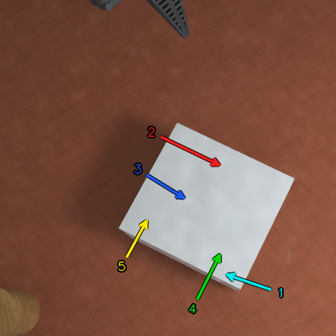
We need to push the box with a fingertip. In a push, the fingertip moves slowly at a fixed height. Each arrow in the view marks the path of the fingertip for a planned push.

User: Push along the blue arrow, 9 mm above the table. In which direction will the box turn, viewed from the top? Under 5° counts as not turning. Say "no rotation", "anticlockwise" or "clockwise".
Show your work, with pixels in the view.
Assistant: The push goes from [147, 175] to [183, 197].
In the view, it goes mostly right.
The center of mass is at [208, 209]. Projected to the push's height, it's at [209, 214].
The push's line passes through the center of mass.
Pushing right, through the center of mass, slides it with almost no turn.
Answer: no rotation
